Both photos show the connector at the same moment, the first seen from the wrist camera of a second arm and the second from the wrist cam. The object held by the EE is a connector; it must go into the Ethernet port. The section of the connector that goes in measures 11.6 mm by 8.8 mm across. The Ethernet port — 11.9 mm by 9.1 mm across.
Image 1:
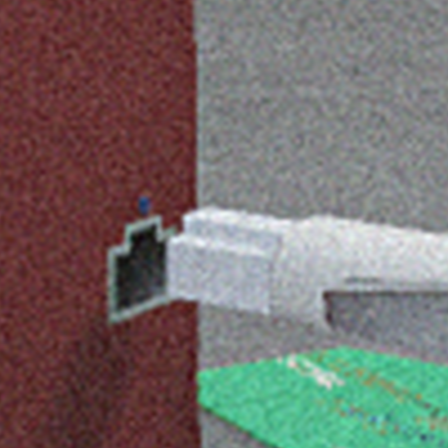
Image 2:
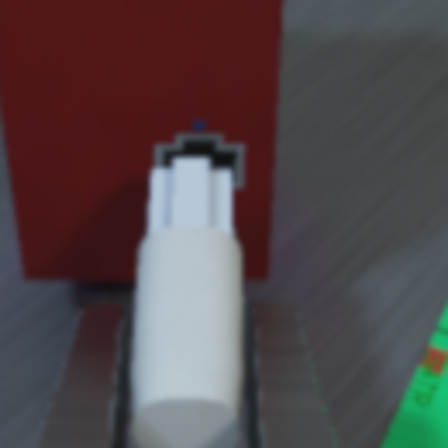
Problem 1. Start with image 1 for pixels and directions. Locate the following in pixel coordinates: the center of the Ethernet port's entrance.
(143, 274)

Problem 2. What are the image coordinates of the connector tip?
(194, 257)

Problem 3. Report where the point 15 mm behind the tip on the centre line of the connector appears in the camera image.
(301, 275)

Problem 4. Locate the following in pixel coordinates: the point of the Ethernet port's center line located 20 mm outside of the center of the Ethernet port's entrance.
(283, 296)

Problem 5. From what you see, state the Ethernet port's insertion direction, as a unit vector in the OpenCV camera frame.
[-0.85, -0.06, 0.52]

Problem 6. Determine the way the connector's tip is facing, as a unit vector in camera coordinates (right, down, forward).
[-0.85, -0.07, 0.52]

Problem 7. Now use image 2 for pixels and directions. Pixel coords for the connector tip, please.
(191, 184)

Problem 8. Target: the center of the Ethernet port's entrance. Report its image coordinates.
(199, 166)

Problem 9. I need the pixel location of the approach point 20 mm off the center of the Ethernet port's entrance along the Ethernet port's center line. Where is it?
(199, 256)

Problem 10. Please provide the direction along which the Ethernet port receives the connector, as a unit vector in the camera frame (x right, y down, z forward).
[-0.02, -0.61, 0.79]

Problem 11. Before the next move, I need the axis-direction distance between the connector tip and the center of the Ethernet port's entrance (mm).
8 mm

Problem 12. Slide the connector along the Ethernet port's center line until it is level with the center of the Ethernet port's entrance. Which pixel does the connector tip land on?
(192, 150)

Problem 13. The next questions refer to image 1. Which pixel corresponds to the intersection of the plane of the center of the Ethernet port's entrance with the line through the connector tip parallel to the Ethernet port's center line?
(137, 248)

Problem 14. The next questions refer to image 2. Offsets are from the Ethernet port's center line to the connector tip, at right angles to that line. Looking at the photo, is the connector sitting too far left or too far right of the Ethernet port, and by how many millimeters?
Too far left, 1 mm

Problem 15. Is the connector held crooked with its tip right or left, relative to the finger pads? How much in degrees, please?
Right, 1°

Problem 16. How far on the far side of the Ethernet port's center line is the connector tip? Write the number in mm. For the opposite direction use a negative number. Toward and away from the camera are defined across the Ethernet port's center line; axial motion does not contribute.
-3

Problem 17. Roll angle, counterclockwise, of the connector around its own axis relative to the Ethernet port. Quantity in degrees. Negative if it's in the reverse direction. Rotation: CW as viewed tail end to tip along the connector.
0
